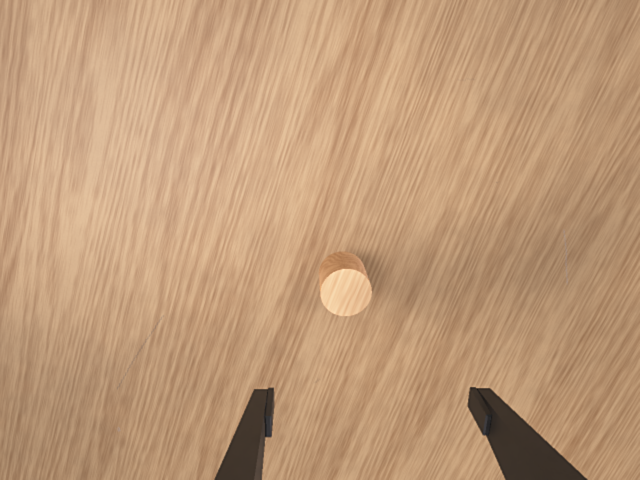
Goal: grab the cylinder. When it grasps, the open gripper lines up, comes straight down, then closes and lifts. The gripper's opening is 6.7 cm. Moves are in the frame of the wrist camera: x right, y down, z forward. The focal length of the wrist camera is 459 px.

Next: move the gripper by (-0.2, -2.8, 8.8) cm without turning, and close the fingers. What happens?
It's held firmly, and lifts cleanly.

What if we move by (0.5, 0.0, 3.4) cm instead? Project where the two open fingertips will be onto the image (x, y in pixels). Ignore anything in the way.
(294, 368) and (453, 368)

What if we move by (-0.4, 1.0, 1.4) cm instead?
(267, 412) and (445, 411)
